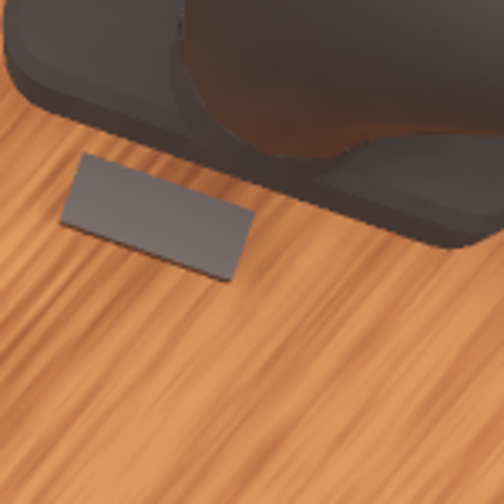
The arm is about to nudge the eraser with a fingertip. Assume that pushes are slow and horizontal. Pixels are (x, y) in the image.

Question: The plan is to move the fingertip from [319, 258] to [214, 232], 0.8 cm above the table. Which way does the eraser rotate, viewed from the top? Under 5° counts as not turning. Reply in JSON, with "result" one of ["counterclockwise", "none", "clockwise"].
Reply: {"result": "none"}
